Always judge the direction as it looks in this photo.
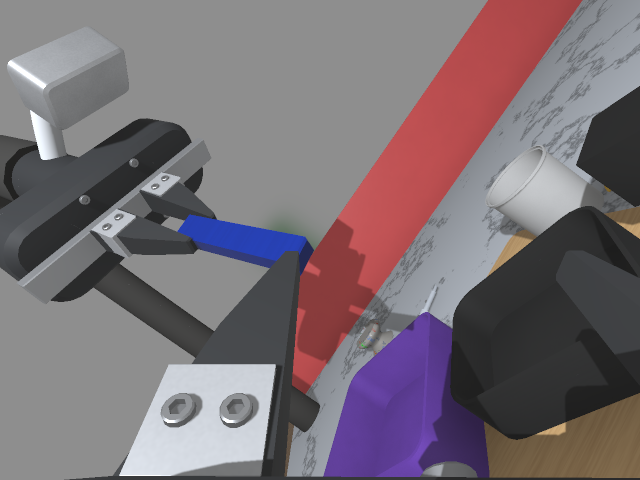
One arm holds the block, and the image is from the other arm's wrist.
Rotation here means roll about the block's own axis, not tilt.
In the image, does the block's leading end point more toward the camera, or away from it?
Toward
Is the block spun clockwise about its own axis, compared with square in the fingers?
No
